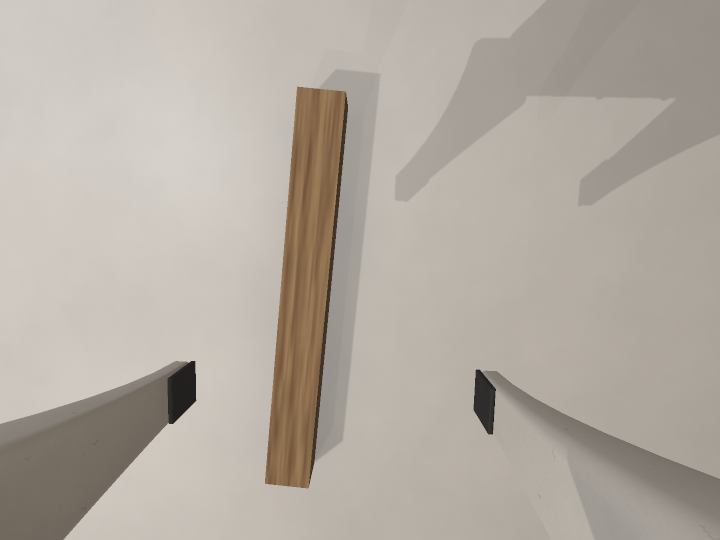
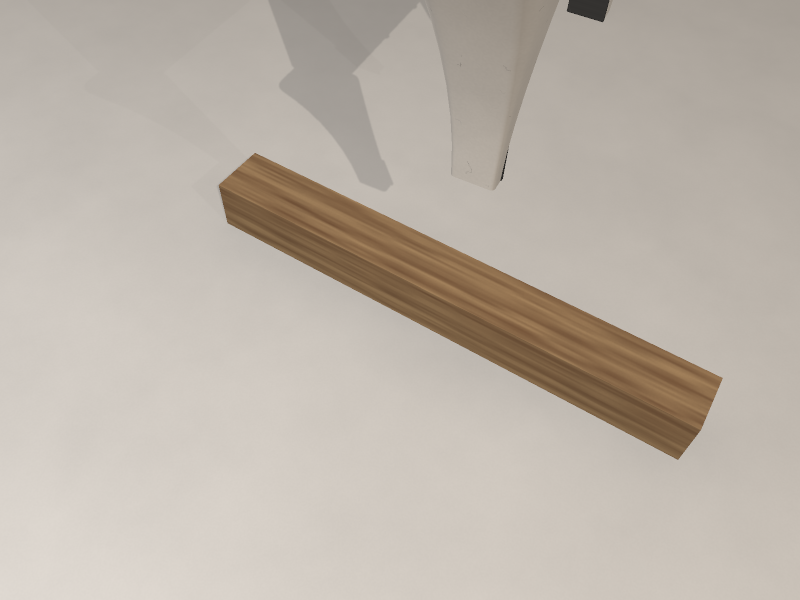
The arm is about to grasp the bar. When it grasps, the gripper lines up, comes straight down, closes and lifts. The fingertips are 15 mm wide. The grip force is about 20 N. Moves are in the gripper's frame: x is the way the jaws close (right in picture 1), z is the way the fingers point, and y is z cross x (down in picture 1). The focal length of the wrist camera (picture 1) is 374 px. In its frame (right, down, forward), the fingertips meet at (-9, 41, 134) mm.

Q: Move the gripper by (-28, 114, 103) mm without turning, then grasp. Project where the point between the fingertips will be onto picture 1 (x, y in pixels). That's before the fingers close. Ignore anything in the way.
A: (302, 486)

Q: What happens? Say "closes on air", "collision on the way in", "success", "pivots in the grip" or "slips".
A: closes on air

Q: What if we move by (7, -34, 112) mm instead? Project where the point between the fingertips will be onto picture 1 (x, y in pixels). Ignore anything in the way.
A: (361, 264)

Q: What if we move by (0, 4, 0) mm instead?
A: (334, 395)

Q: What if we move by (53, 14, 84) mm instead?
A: (436, 352)

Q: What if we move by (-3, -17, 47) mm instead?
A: (337, 311)
